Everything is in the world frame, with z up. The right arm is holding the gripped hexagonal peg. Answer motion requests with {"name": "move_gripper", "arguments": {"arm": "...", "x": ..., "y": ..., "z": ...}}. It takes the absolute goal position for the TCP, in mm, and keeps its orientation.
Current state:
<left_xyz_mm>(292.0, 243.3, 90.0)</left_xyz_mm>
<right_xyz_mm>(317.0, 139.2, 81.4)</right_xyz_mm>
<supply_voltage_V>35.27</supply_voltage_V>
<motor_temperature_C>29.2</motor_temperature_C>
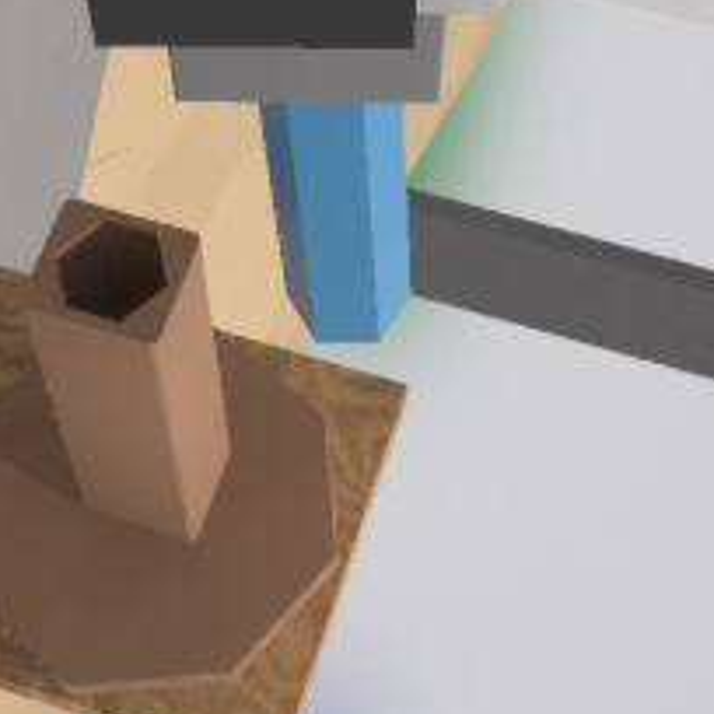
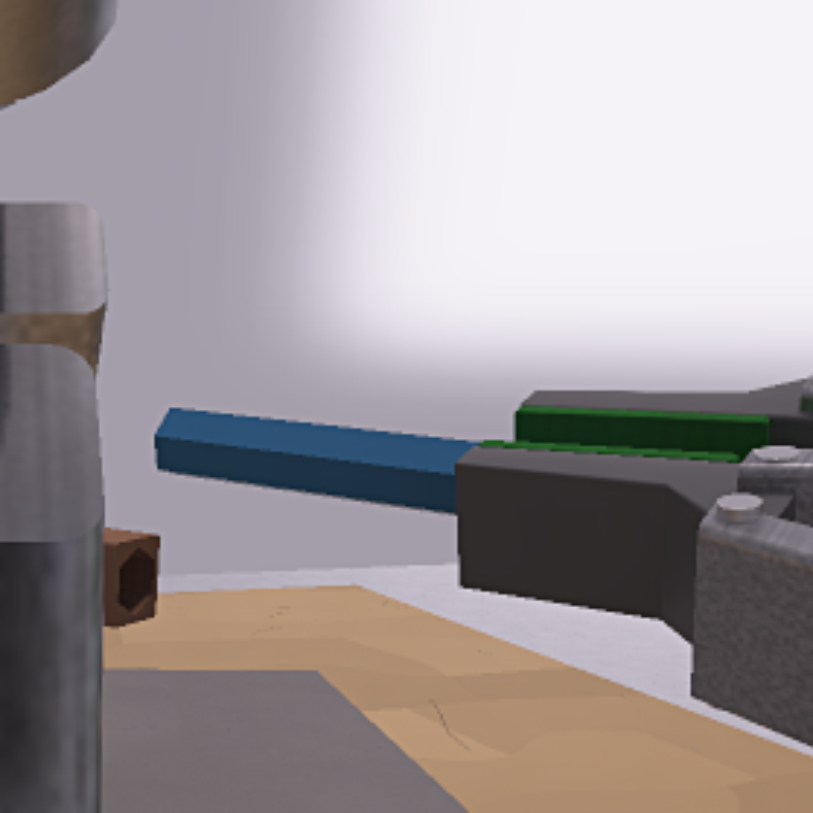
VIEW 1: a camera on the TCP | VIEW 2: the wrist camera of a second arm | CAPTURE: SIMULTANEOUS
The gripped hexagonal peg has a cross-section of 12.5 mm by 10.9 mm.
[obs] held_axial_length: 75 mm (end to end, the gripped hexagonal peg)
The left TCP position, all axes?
(292.0, 243.3, 90.0)
